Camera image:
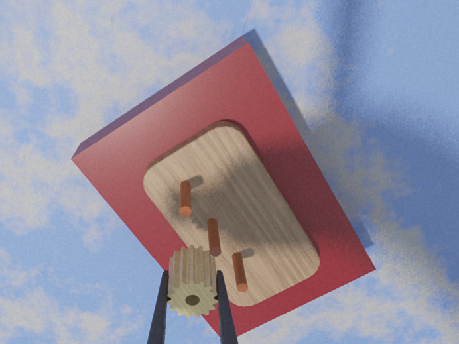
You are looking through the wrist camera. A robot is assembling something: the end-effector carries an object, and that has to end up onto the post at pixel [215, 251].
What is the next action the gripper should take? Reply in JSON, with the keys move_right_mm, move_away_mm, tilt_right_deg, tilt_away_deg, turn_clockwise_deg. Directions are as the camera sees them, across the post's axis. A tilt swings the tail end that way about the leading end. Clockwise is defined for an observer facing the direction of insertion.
{"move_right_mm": 10.1, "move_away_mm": 1.9, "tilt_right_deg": 1, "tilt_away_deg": -4, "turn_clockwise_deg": 0}
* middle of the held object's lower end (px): [192, 263]
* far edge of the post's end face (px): [215, 256]
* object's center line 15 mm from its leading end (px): [192, 287]
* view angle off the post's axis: 34 degrees
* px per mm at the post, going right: 2.3
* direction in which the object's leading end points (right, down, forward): [0.00, -0.52, 0.85]
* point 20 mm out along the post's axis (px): [218, 279]
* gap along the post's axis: 10.1 mm
